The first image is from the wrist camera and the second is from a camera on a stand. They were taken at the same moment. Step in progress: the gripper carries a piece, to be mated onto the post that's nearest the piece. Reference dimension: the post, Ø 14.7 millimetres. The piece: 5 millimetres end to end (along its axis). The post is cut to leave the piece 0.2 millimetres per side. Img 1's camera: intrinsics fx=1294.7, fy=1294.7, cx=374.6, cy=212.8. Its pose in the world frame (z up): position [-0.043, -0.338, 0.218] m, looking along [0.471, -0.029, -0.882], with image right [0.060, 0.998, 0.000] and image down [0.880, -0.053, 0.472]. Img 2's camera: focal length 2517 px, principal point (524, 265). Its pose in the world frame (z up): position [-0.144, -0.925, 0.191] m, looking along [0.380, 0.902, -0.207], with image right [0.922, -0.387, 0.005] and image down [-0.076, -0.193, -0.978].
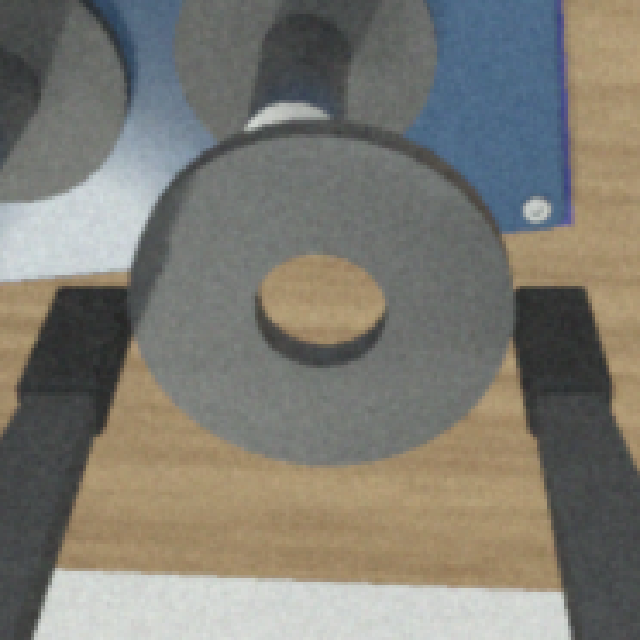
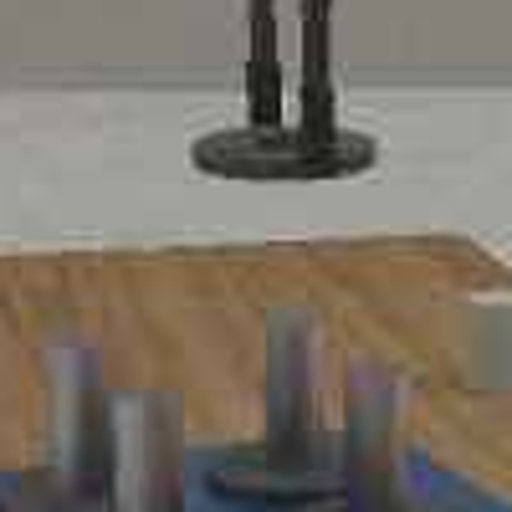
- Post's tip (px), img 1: (293, 150)
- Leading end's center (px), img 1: (323, 289)
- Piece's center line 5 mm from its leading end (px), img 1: (320, 312)
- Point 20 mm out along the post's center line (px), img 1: (284, 216)
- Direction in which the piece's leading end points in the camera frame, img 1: [0.04, -0.46, 0.89]
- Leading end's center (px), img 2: (284, 163)
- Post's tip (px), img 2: (292, 320)
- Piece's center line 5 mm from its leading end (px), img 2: (284, 142)
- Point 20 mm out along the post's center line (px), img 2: (291, 239)
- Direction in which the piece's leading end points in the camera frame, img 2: [-0.01, 0.97, 0.24]
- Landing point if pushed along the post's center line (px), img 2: (287, 315)
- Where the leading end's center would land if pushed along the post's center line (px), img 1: (332, 150)
